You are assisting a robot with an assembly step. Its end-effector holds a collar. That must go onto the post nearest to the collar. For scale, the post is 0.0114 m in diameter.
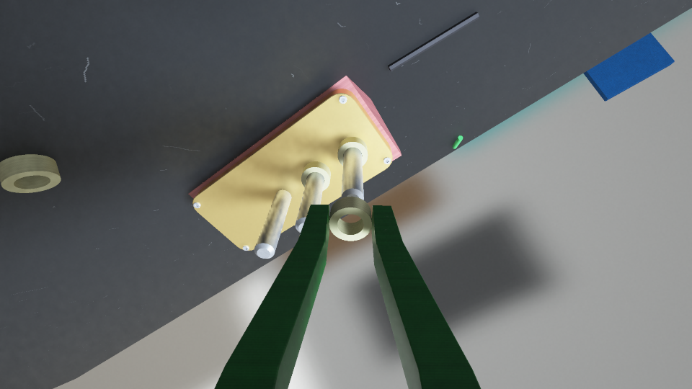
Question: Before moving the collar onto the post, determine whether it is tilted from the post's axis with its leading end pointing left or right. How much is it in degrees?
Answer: 0°
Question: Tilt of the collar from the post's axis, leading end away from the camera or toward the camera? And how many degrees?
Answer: toward, 2°
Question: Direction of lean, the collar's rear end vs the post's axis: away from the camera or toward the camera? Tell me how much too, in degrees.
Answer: away, 2°
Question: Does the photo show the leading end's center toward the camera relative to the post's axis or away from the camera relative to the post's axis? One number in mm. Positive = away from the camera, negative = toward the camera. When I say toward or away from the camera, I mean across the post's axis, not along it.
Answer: 0.3
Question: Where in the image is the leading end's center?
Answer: (350, 212)
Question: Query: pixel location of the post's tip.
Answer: (352, 200)
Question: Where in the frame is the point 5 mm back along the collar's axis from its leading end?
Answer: (350, 219)
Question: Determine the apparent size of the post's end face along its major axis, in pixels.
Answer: 15 px
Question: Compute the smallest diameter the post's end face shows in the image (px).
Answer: 12 px
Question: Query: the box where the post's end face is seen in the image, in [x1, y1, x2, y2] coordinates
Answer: [345, 194, 359, 206]
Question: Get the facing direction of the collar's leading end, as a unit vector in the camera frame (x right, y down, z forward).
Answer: [0.01, -0.55, 0.84]
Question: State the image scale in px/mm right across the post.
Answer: 2.0
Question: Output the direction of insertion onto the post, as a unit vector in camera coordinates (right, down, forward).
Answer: [0.01, -0.52, 0.86]
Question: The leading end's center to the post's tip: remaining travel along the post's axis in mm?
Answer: 10.4 mm
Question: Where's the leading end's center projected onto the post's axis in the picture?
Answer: (352, 212)
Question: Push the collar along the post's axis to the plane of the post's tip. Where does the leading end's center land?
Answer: (350, 200)
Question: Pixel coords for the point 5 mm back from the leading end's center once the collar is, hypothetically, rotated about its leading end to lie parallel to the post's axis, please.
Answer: (350, 219)
